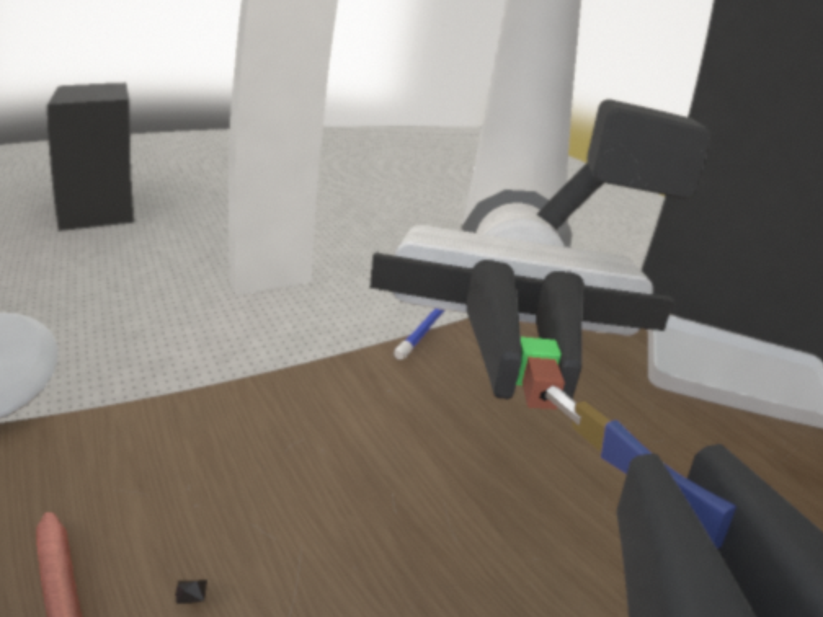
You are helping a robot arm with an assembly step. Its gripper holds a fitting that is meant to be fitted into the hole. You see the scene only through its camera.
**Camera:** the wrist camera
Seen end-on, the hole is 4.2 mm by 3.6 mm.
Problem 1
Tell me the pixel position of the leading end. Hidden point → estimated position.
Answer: (551, 392)
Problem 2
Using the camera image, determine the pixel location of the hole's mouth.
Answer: (545, 395)
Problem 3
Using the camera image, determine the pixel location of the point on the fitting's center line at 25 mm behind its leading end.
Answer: (608, 438)
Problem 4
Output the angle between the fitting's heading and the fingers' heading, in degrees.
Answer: 20
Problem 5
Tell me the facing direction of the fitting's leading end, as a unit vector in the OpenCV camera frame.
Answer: [-0.32, -0.11, 0.94]
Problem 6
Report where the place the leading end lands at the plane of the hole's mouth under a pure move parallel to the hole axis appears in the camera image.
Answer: (546, 375)
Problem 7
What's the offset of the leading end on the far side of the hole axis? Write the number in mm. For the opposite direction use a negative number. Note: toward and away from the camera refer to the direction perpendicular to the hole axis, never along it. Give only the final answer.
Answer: -7
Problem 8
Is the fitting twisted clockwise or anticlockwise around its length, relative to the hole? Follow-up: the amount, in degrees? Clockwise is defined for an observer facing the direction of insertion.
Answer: Unclear from this view: probably between 6° clockwise and 29° anticlockwise. I'd look again from closer, or from another side.
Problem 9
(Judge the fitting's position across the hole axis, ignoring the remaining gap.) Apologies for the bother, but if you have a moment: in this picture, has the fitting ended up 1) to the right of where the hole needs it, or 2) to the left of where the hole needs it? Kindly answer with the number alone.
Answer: 1
